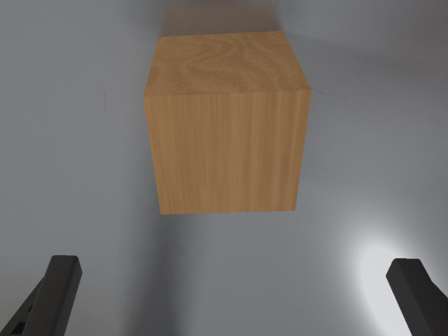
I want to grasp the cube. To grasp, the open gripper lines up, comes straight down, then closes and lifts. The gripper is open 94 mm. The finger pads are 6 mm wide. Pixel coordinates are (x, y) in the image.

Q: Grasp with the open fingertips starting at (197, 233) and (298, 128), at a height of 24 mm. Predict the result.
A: A finger catches its edge, and pushes it aside.
